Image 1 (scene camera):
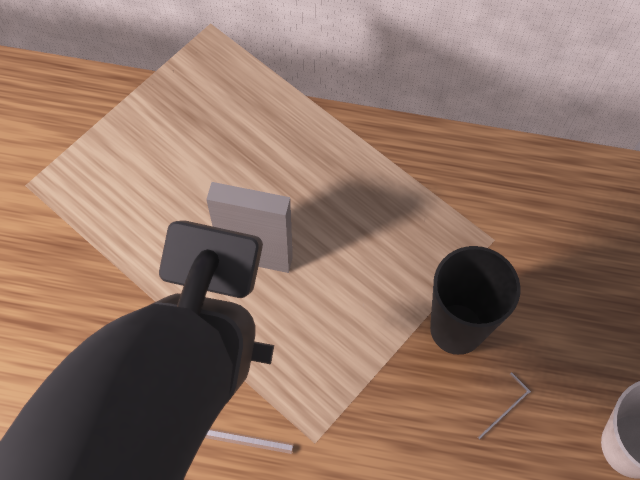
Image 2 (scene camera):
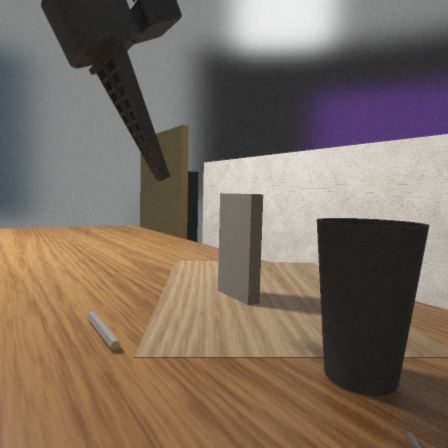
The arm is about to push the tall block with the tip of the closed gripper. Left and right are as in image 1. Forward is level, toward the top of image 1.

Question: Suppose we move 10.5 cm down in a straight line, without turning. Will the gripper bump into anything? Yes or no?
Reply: No
